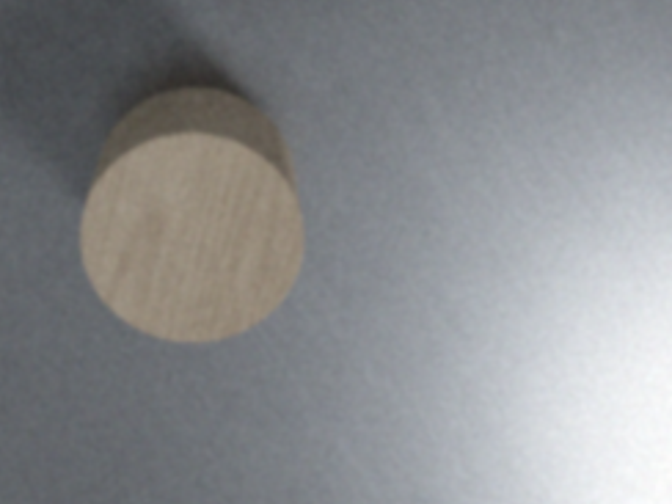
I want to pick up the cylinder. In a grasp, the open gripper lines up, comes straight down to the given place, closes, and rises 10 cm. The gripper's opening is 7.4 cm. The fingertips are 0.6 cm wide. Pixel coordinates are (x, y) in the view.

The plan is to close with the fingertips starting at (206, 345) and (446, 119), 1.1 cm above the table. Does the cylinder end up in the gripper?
No.
